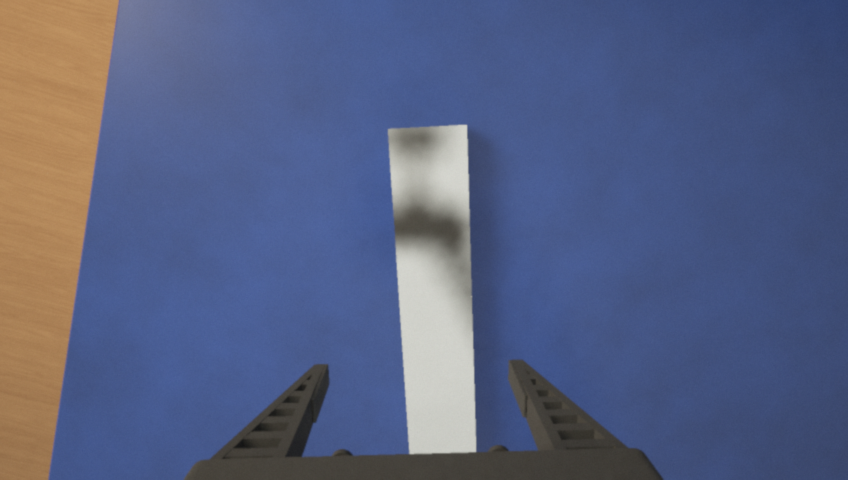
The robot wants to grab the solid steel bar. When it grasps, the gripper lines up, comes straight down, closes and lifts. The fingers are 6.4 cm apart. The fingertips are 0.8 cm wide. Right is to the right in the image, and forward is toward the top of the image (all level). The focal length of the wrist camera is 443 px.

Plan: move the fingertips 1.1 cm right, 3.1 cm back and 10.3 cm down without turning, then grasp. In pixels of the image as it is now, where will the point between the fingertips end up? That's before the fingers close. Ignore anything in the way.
(435, 331)

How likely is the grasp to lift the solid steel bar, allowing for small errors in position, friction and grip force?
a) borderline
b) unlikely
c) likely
c
